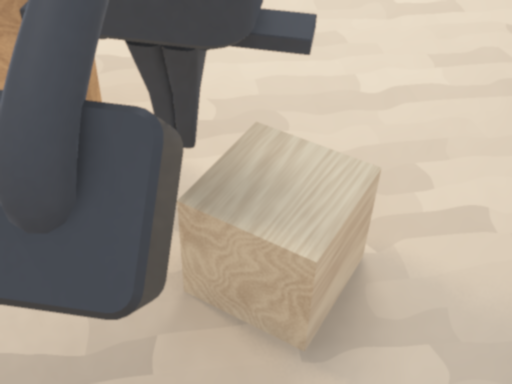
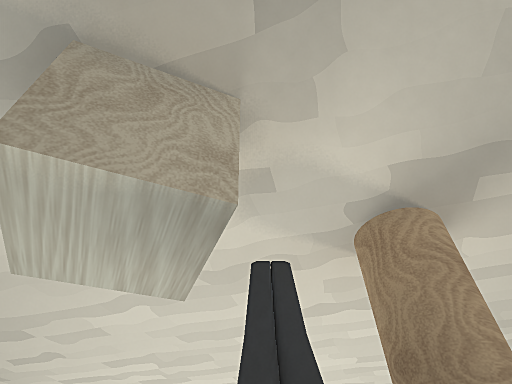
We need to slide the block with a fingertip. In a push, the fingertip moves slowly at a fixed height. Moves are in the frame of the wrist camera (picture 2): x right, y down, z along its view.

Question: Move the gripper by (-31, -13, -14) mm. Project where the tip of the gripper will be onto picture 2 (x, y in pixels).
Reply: (175, 231)

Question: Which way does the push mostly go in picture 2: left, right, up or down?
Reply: left

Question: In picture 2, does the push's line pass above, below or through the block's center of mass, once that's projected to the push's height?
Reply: Through it

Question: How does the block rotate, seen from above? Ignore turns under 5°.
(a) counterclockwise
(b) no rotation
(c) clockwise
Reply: b

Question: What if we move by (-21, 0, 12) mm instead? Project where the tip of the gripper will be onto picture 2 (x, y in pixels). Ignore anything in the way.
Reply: (216, 256)

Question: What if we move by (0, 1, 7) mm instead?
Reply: (269, 261)

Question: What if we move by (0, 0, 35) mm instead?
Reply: (267, 247)
